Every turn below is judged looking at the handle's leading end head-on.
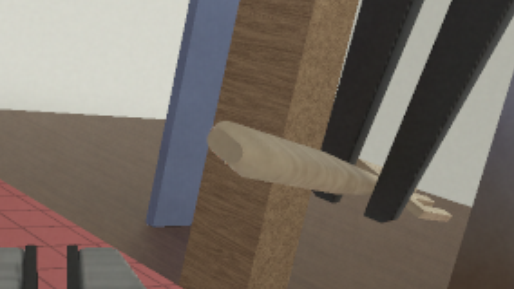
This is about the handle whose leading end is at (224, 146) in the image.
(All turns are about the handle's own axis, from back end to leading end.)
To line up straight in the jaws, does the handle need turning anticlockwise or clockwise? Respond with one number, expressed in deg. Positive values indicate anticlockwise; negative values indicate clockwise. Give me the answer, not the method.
18
